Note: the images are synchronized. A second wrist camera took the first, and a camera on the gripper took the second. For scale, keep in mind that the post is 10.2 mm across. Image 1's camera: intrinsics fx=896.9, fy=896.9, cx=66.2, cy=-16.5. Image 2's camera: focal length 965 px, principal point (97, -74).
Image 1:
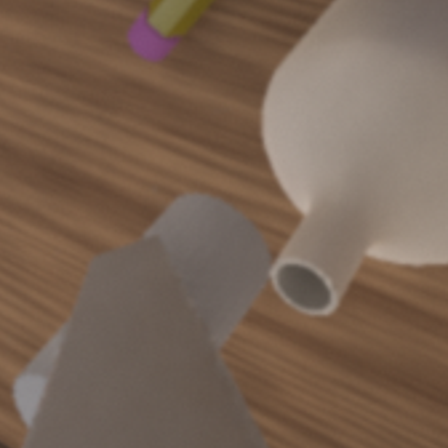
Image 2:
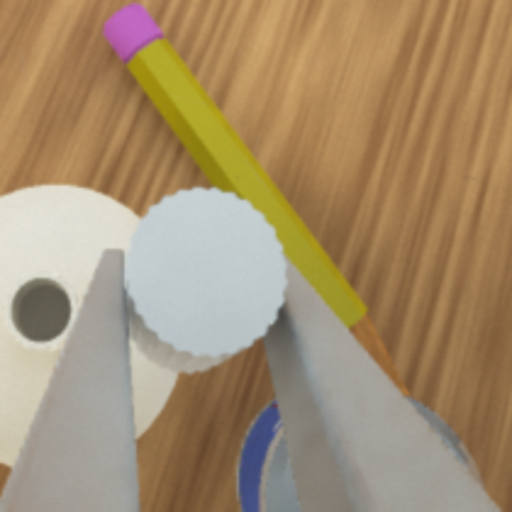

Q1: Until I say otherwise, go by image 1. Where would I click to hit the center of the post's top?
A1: (303, 287)
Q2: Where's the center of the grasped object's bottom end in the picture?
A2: (218, 242)
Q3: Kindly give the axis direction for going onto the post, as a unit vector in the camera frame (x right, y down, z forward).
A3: [0.58, -0.42, 0.70]
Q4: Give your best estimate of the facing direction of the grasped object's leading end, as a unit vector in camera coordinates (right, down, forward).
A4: [0.61, -0.44, 0.66]
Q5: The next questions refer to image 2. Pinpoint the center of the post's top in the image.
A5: (41, 309)
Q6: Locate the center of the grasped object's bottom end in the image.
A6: (183, 306)
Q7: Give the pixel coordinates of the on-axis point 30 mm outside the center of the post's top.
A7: (26, 295)
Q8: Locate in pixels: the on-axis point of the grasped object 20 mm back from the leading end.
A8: (196, 285)
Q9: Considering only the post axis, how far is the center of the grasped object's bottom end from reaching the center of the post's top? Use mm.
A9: 14 mm
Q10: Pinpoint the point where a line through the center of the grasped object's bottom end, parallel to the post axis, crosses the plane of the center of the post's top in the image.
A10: (175, 311)
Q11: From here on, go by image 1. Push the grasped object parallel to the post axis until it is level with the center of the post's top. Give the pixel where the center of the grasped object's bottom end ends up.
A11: (264, 180)
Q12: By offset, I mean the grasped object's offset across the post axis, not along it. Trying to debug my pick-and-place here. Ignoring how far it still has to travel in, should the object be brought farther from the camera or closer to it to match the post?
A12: Farther
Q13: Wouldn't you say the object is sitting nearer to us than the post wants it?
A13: Yes
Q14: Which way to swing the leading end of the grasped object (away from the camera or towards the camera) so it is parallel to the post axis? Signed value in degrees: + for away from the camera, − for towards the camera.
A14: +2
